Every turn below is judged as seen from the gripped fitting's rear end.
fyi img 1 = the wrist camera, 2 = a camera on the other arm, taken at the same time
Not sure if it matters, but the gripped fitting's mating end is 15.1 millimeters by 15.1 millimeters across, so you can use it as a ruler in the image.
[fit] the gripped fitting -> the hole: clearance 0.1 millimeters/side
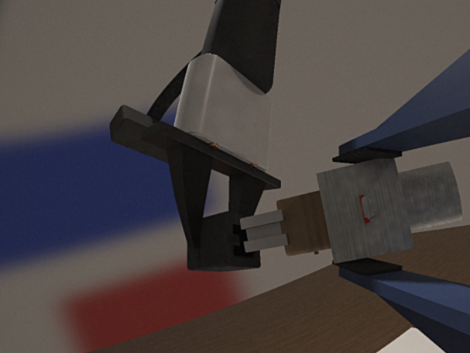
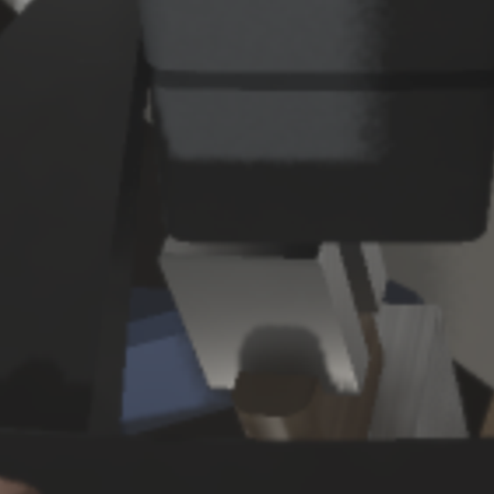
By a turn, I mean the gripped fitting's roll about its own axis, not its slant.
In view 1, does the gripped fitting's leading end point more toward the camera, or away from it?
Away
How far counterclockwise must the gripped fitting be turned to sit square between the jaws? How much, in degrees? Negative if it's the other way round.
3
